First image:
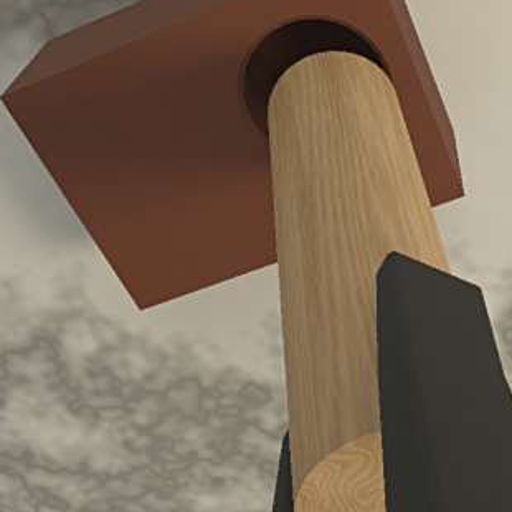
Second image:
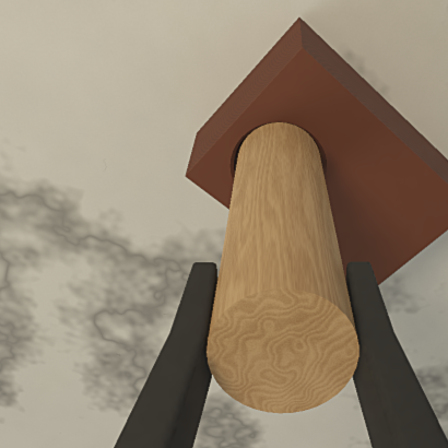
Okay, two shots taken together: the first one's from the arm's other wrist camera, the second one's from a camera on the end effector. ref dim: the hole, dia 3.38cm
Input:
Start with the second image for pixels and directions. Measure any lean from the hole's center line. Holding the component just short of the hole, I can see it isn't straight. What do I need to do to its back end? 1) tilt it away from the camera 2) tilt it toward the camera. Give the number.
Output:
1
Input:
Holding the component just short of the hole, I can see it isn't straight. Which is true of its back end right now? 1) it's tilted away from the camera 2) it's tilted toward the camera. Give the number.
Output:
2
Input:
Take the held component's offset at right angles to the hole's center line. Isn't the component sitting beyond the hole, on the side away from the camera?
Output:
No
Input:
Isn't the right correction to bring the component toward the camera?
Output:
No
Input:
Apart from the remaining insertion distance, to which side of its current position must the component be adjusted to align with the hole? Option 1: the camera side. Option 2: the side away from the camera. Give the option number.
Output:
2
